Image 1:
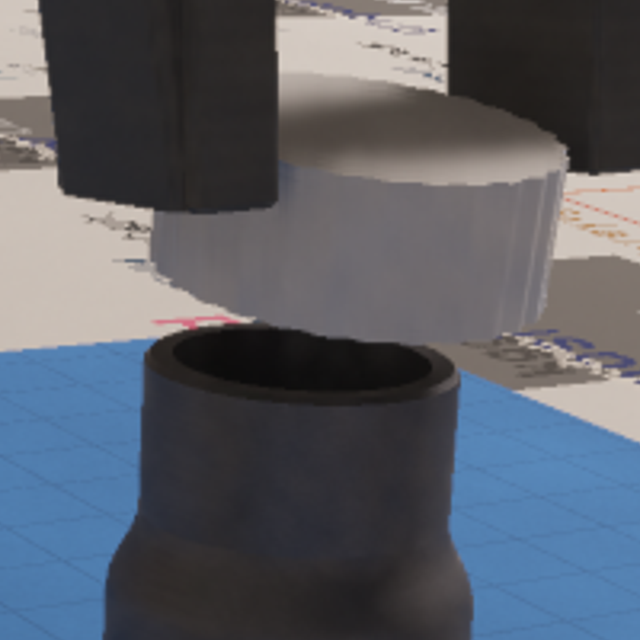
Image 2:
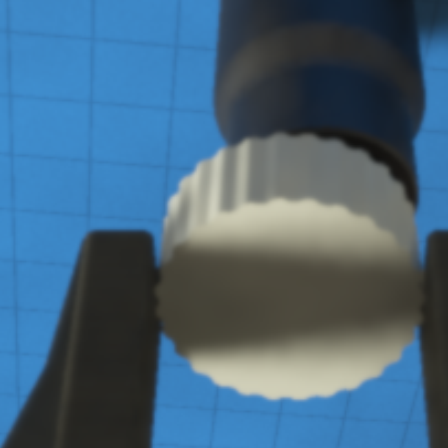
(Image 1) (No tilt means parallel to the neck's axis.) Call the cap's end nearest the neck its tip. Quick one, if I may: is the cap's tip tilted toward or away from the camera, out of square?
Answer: Away
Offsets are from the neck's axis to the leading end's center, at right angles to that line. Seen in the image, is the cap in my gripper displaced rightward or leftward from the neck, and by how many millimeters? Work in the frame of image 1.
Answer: Rightward, 3 mm
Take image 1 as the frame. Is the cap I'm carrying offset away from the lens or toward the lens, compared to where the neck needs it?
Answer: It's offset away from the lens.
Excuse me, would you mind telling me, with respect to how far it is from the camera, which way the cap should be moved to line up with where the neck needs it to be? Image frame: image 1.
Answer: Nearer the camera
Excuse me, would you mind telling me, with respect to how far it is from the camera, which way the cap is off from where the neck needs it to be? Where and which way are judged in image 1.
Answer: Too far from the camera
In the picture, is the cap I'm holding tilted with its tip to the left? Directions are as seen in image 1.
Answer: Yes
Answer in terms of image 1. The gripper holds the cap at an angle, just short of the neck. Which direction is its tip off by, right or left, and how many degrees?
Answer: Left, 4 degrees
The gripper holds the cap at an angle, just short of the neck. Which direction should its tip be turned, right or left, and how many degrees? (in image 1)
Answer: Right, 4 degrees
